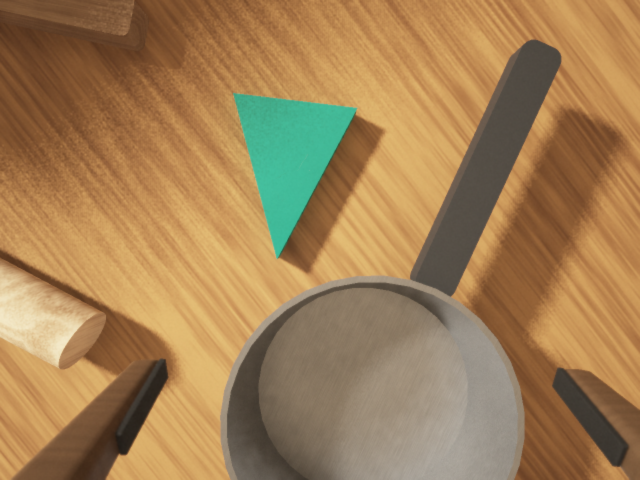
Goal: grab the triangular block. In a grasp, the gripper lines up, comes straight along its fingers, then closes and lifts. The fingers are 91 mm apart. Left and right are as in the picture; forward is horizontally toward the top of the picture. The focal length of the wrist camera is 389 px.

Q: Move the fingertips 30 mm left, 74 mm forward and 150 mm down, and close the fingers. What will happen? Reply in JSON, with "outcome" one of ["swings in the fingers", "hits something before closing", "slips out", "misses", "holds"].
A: {"outcome": "holds"}

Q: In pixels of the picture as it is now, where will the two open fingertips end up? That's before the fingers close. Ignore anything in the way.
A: [214, 162] and [361, 165]

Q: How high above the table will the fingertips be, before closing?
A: 7 mm

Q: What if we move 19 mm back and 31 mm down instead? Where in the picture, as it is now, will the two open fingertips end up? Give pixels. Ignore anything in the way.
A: [207, 392] and [494, 398]

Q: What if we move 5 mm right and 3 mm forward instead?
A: [186, 356] and [573, 364]

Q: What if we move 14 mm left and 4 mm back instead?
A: [107, 383] and [493, 392]

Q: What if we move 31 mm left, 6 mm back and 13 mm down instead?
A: [71, 372] and [408, 380]

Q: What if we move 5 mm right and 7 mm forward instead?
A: [190, 339] and [577, 348]

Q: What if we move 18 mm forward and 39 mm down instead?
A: [213, 273] and [484, 279]

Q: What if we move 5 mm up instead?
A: [159, 375] and [568, 385]

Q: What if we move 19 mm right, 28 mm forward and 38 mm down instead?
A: [267, 243] and [543, 249]
